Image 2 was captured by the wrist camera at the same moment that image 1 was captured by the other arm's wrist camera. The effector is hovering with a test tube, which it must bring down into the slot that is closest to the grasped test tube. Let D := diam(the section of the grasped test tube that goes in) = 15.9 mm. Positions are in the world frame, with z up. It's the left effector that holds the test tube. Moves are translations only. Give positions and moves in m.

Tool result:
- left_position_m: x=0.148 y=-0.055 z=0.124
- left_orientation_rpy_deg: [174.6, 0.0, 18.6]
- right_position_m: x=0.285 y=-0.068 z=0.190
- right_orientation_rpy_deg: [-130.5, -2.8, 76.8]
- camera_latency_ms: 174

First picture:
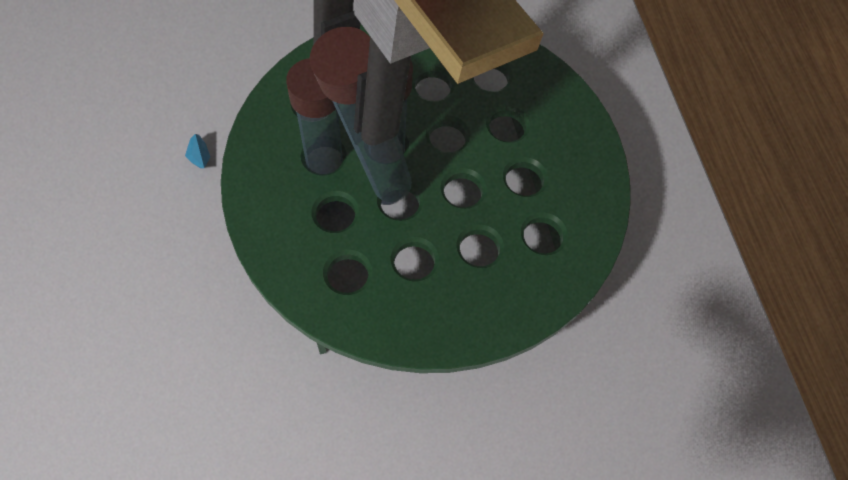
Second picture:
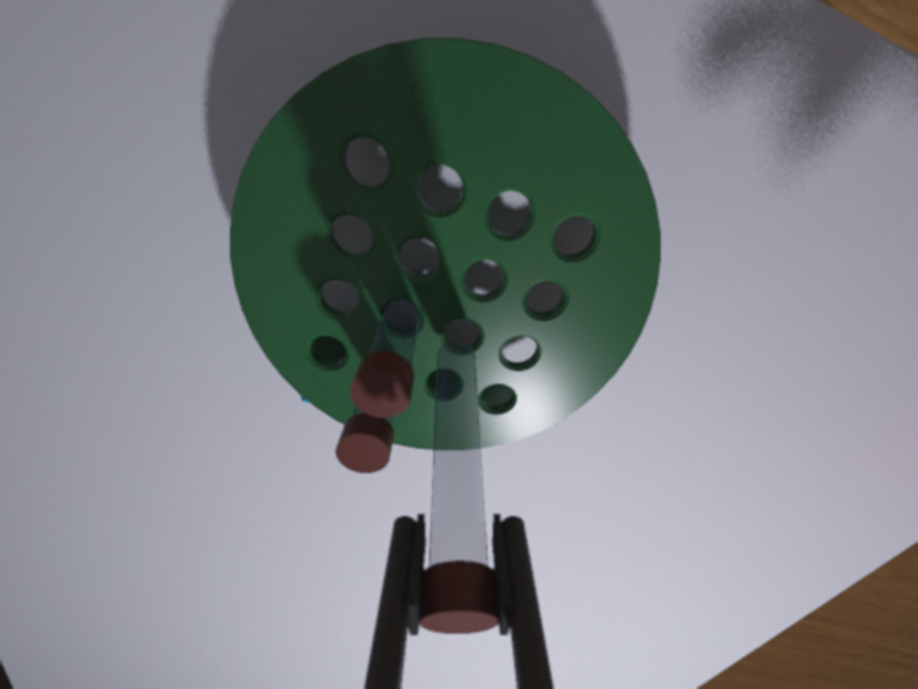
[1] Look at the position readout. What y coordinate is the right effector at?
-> -0.068
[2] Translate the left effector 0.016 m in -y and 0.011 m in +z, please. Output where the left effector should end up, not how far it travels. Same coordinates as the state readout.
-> x=0.148 y=-0.071 z=0.135
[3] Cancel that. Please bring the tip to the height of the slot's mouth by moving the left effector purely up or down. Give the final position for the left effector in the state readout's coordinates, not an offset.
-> x=0.148 y=-0.055 z=0.113
